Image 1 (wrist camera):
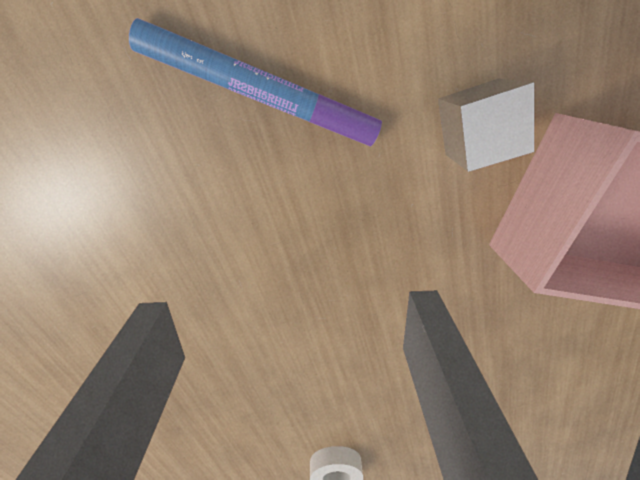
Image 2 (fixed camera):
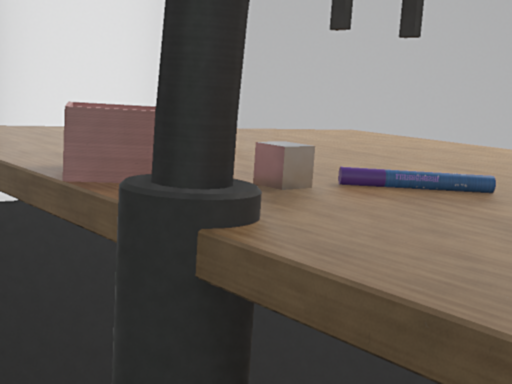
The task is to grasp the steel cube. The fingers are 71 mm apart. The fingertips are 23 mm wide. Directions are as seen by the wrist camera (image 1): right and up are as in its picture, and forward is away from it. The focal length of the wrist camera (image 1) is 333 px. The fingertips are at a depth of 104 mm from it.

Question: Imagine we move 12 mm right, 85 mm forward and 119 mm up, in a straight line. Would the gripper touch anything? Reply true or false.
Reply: true
